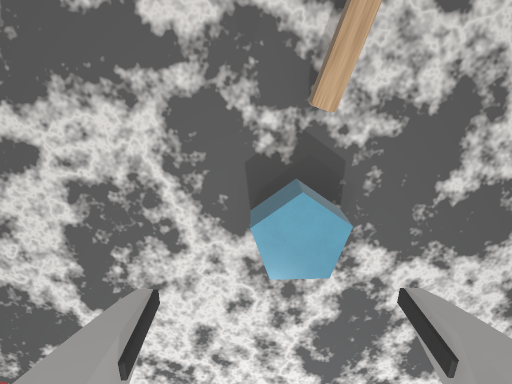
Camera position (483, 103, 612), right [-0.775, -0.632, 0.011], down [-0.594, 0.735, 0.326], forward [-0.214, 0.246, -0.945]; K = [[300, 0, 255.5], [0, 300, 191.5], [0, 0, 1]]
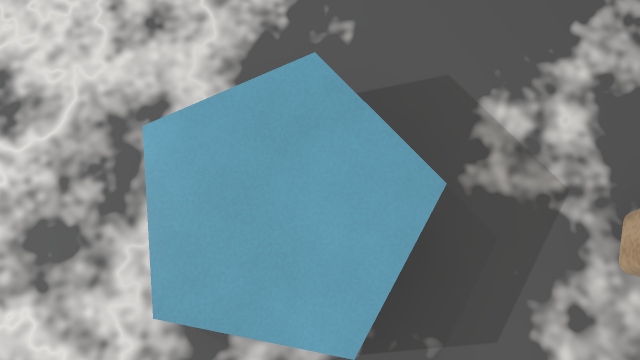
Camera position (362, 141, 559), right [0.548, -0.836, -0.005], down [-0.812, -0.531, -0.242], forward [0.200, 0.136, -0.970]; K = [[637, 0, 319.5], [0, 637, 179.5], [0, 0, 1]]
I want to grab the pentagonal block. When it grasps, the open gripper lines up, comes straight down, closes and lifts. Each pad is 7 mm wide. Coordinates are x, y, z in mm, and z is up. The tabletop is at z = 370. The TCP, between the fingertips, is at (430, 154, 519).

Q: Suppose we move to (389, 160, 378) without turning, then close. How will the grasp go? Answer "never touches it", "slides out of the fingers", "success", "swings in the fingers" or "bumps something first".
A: success

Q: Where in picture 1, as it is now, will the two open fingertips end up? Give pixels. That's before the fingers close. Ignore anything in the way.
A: (244, 216) and (348, 216)

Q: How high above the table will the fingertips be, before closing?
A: 8 mm
